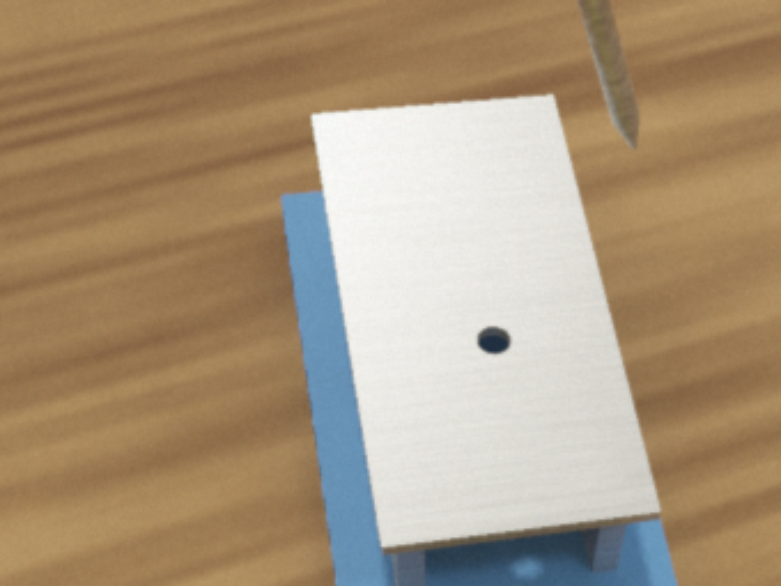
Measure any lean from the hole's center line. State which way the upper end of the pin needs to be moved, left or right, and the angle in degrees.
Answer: Right, 18 degrees
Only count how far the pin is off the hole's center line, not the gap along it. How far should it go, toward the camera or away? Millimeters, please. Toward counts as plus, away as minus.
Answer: -11.3 mm
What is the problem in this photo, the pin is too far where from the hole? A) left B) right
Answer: B
